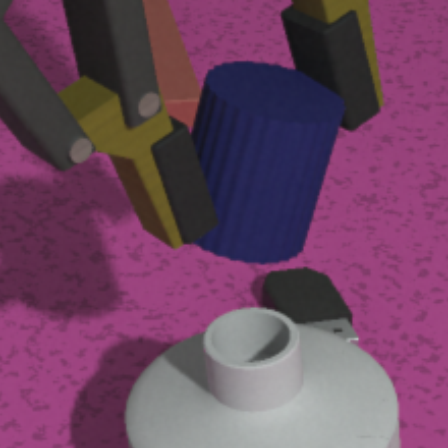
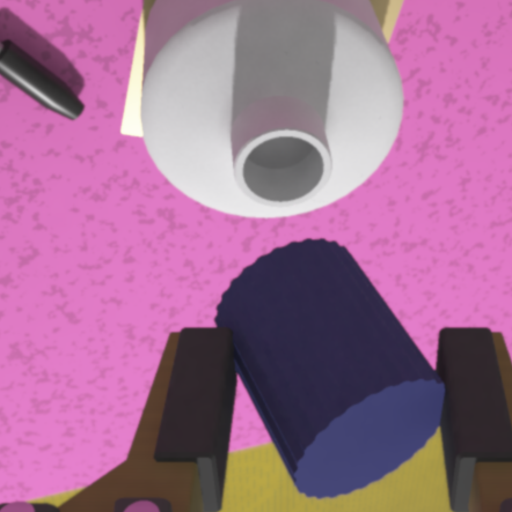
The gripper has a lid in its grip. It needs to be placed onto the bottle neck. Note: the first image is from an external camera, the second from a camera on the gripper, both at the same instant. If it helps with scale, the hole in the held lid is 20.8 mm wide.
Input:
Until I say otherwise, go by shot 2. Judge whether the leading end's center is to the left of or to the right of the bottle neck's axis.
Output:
Left
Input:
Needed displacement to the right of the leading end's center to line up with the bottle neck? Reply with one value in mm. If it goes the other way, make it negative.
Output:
+3.0
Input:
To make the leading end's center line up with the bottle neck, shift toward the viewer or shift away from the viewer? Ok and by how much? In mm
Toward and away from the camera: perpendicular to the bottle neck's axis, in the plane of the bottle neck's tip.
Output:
3.2 mm toward
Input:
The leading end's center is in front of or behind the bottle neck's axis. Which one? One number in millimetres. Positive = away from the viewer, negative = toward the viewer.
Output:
+3.2
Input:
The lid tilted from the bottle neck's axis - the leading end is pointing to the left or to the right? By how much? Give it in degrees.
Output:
19 degrees left
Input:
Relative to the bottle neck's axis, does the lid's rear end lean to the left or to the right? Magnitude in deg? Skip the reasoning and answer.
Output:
19 degrees right
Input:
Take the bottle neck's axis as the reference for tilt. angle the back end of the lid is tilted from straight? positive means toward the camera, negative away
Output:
-7°
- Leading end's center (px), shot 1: (237, 228)
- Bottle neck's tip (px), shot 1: (250, 336)
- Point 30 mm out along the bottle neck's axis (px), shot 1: (237, 219)
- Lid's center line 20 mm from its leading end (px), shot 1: (261, 138)
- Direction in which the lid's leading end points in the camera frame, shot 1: [-0.13, 0.87, 0.47]
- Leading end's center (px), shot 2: (286, 296)
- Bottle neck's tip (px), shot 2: (283, 170)
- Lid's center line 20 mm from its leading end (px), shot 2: (342, 387)
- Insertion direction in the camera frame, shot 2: [-0.15, -0.59, 0.79]
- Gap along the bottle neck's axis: 31.0 mm
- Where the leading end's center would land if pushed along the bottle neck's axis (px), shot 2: (270, 185)
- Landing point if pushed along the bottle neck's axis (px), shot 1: (251, 350)
